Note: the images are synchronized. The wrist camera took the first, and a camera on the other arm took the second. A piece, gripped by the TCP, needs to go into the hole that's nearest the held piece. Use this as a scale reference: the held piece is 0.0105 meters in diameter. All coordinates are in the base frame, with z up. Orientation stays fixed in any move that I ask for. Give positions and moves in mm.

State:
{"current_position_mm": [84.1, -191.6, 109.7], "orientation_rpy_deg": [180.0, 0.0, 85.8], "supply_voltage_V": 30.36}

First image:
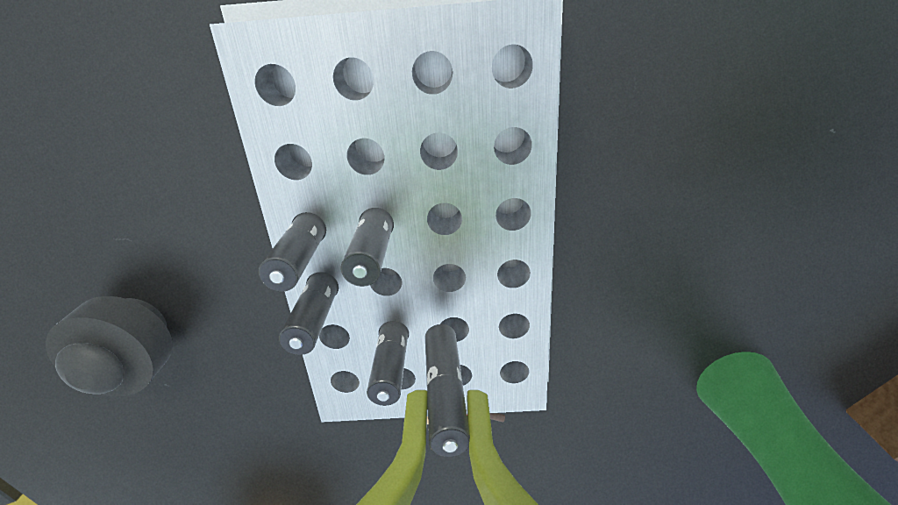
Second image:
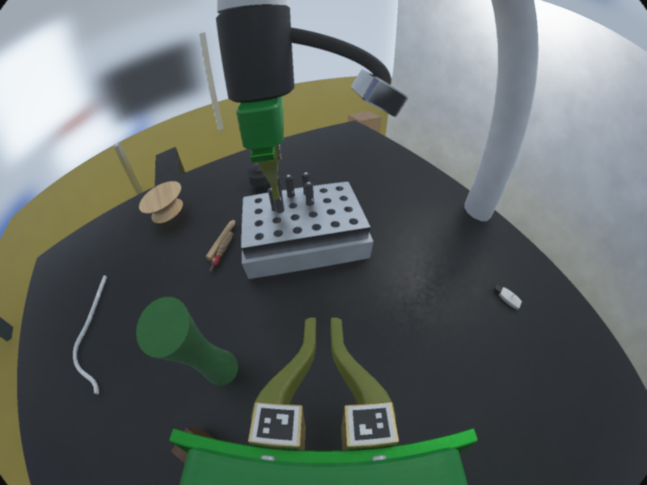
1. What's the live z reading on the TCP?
109.7 mm
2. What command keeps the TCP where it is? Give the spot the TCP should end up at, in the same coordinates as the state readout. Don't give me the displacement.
[84.1, -191.6, 109.7]
